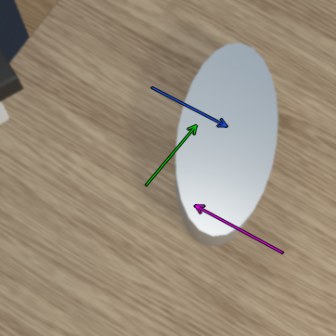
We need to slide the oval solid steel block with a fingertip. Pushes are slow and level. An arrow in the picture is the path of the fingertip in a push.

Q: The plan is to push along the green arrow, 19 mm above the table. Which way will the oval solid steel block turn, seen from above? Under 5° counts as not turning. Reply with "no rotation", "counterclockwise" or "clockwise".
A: clockwise
